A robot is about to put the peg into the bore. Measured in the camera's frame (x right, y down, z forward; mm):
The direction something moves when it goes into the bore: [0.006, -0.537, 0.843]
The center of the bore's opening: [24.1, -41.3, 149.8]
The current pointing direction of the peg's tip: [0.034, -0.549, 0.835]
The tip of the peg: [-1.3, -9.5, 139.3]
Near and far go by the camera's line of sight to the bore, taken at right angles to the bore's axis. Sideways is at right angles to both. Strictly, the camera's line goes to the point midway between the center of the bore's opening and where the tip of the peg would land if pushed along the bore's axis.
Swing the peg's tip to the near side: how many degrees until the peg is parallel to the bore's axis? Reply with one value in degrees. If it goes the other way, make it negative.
-0.5

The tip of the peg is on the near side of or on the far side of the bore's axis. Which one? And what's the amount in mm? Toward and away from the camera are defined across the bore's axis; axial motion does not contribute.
16 mm to the far side

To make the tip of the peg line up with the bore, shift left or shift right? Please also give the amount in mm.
29 mm right

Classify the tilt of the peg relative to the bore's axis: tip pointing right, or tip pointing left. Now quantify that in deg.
1.8° right
